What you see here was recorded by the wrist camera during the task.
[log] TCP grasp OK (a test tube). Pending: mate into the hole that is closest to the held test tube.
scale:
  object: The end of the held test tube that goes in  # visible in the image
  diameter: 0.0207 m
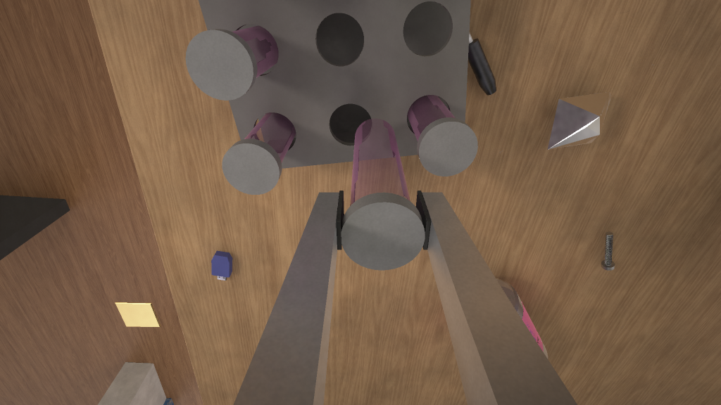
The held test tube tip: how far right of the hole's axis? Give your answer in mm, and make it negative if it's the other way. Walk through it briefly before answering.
Tip at (374, 137), hole at (350, 125)
Gap along the axis ≈ 15.8 mm
Pushed straight in, it lands at (373, 127)
Its miss has a component of 23.1 px right
Scale that way ≈ 1.81 px/mm
Offset = 23.1 / 1.81 = 12.8 mm
Answer: 12.8
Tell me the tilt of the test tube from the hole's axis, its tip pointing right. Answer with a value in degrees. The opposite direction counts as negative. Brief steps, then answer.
Tip at (374, 137)
50 mm back along its center line: (378, 181)
If it were straight, that would be at (379, 181)
The difference has a component of 1.2 px left
At about 2.58 px/mm, that's 1.2 / 2.58 = 0.5 mm
Its tail end leans asin(0.5 / 50) = 1° that way, so its tip points right
Answer: 1
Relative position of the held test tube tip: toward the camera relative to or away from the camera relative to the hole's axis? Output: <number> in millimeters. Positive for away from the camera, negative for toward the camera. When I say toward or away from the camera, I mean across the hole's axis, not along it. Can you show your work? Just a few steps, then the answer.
Tip at (374, 137), hole at (350, 125)
Gap along the axis ≈ 15.8 mm
Pushed straight in, it lands at (373, 127)
Its miss has a component of 2.8 px away from the camera
Scale that way ≈ 1.76 px/mm
Offset = 2.8 / 1.76 = 1.6 mm
Answer: 1.6
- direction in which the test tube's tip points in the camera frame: [0.01, -0.51, 0.86]
